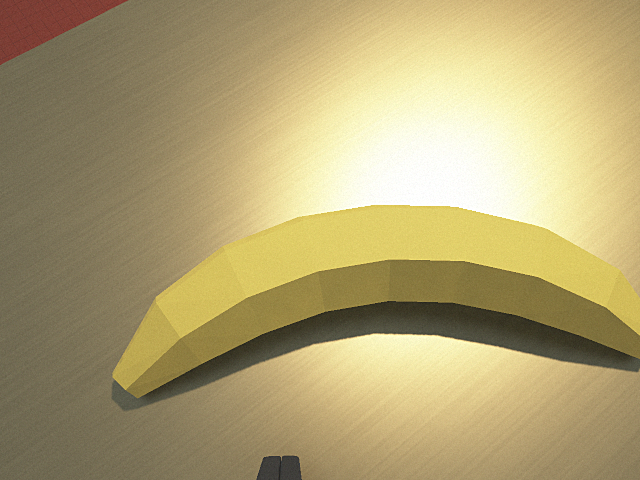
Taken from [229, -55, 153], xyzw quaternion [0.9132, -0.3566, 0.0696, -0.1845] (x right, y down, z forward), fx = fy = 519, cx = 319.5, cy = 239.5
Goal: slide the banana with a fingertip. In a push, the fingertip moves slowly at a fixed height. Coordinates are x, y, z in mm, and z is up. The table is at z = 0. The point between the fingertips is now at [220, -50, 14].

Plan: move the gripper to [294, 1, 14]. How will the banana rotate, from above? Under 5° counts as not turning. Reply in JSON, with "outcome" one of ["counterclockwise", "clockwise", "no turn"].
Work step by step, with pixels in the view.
The push goes from [281, 466] to [353, 160].
In the view, it goes mostly up.
The center of mass is at [384, 276].
The push's line passes left of the center of mass.
Pushing up, left of the center of mass, turns it clockwise.
Answer: {"outcome": "clockwise"}

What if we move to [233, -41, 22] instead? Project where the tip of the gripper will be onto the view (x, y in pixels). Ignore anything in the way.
[298, 401]
